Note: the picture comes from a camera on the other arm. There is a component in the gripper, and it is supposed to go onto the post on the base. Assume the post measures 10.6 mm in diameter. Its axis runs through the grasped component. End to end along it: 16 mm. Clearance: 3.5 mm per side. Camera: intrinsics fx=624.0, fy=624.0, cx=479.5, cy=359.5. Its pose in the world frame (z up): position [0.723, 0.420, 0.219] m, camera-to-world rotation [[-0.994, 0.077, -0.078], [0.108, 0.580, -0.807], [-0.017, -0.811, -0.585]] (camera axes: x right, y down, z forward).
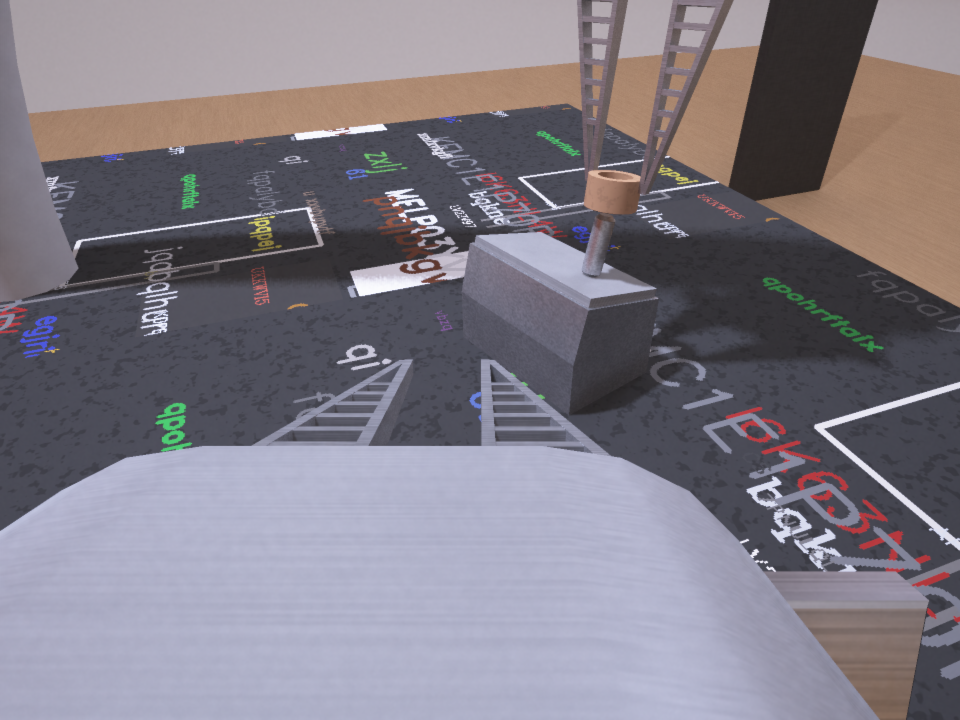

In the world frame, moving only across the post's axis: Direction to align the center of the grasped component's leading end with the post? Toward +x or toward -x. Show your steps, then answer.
Move to the right ≈ -0.8 mm, along [-0.92, 0.36, -0.15]
Move further from the camera ≈ -1.5 mm, along [-0.33, -0.92, -0.18]
x: -0.8 × -0.92 + -1.5 × -0.33 = 1.2 mm
Answer: +x

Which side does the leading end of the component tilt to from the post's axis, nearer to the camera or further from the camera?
Further

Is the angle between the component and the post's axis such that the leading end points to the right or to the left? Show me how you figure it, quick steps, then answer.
Leading end at (610, 207)
10 mm back along its center line: (613, 187)
If it were straight, that would be at (615, 187)
The difference has a component of 1.8 px to the left
At about 2.02 px/mm, that's 1.8 / 2.02 = 0.9 mm
Its rear end leans asin(0.9 / 10) = 5° that way, so its leading end points to the right
Answer: Right

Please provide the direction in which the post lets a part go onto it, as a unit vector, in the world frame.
[0.20, 0.12, -0.97]

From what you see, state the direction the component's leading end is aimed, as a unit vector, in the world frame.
[0.11, 0.12, -0.99]

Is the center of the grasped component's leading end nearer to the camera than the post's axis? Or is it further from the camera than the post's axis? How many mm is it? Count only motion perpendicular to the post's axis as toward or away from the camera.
Can't tell exactly from this view: probably between 6.0 mm nearer and 5.0 mm further. A closer look or another angle would help.
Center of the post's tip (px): (606, 214)
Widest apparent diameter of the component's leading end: 54 px
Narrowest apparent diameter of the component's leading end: 12 px
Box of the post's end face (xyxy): [600, 212, 612, 216]
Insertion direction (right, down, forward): [-0.17, 0.87, 0.46]
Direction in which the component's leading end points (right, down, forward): [-0.08, 0.88, 0.47]
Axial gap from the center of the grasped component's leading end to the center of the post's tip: 3.7 mm
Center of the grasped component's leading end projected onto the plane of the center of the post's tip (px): (608, 214)
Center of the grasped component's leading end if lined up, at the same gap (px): (608, 207)
